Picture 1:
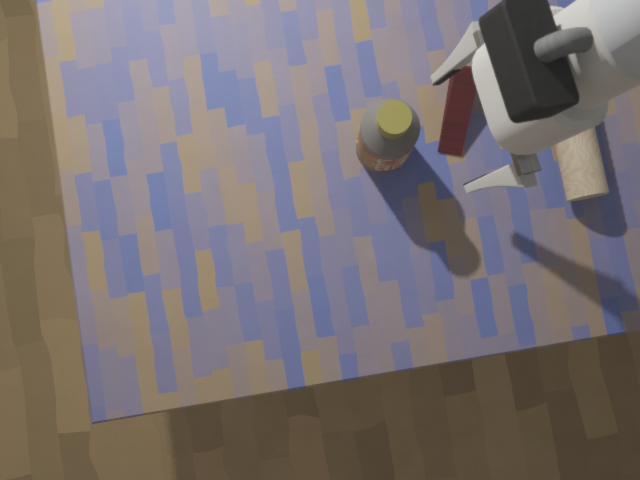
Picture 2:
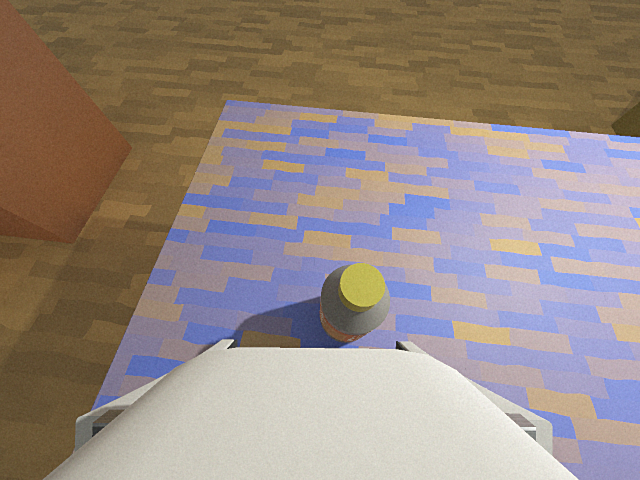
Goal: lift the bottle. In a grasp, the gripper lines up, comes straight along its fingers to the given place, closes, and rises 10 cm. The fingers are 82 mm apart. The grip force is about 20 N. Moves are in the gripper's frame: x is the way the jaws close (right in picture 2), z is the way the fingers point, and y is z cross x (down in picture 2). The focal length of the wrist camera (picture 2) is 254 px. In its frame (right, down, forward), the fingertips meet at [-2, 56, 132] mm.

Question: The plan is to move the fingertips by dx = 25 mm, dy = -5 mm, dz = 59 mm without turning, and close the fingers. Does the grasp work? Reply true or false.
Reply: true

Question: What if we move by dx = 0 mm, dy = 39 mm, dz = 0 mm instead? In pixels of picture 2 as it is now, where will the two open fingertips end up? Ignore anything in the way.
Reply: [235, 423] and [395, 424]

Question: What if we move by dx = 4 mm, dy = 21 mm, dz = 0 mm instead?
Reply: [244, 387] and [403, 389]
